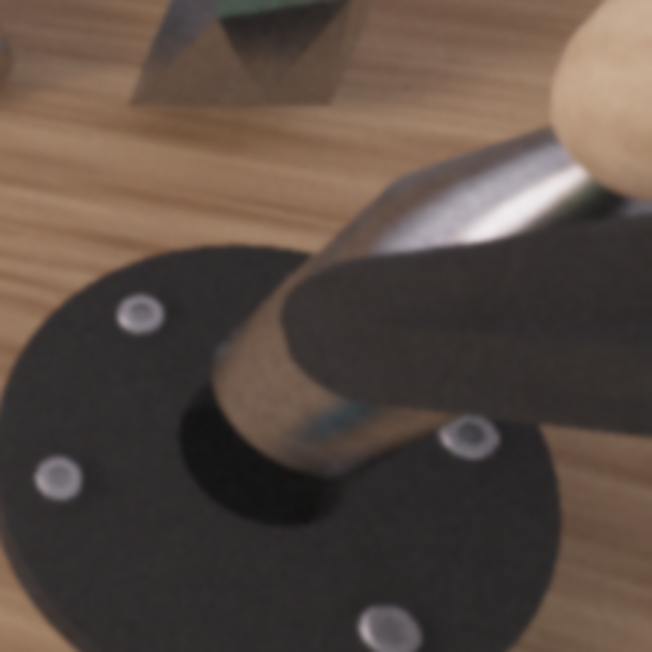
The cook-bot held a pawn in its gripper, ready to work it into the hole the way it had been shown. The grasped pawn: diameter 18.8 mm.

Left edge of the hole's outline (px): [180, 450]
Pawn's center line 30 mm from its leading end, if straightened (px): [439, 270]
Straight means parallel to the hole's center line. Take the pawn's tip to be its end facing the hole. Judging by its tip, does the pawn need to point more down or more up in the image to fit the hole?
up
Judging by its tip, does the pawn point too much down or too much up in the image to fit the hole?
down
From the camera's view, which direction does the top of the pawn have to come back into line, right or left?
Left
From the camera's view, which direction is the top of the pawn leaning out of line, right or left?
Right
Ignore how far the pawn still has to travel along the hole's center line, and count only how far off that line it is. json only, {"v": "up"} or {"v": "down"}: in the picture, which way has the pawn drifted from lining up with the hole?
{"v": "up"}
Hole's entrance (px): [270, 444]
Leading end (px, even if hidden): [298, 398]
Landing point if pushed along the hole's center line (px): [260, 433]
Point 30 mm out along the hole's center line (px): [381, 352]
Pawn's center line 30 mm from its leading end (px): [546, 215]
